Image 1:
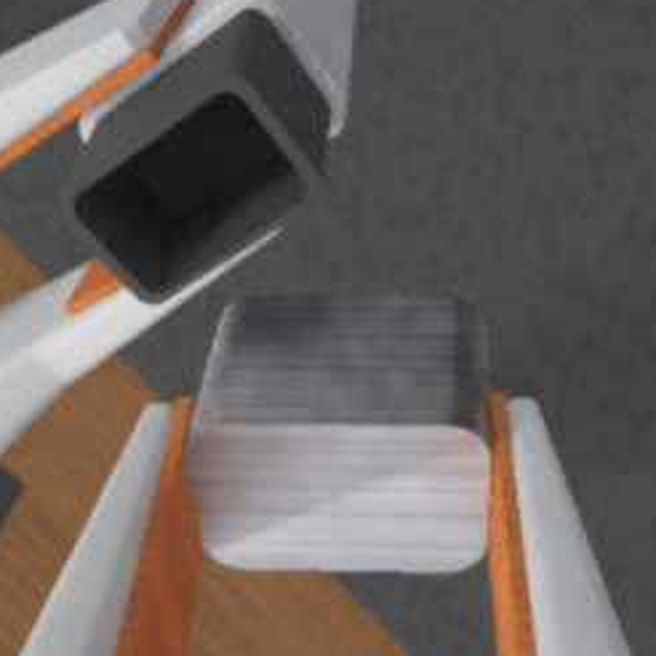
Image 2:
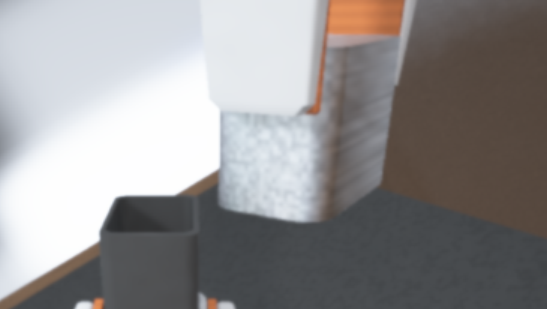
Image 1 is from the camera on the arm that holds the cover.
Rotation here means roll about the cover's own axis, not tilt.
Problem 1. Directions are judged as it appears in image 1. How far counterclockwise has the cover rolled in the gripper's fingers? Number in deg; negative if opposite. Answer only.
0

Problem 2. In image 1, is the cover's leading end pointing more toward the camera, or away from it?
away
